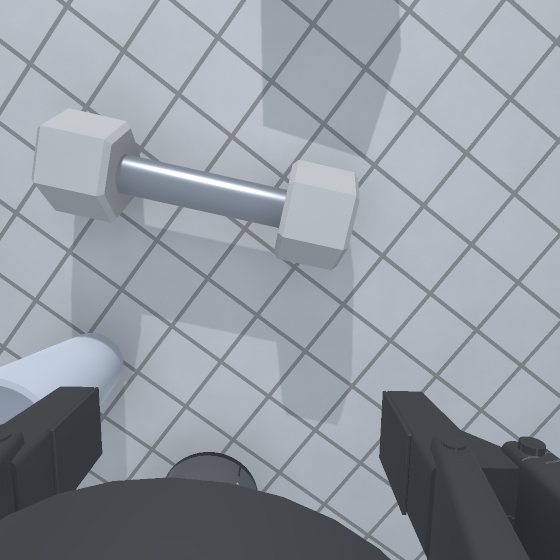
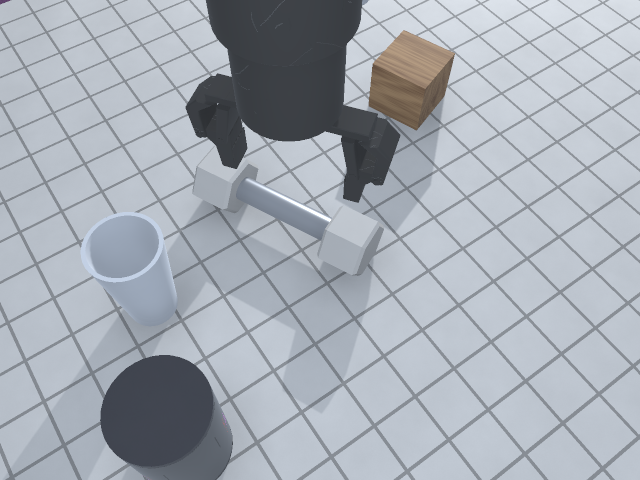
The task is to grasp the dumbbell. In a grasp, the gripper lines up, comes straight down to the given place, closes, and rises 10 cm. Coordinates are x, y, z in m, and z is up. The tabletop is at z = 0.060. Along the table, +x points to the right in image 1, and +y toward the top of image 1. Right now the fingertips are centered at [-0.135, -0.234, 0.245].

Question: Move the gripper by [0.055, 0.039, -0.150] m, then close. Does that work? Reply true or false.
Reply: false

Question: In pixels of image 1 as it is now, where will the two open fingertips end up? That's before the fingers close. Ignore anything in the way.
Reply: [292, 240] and [415, 242]
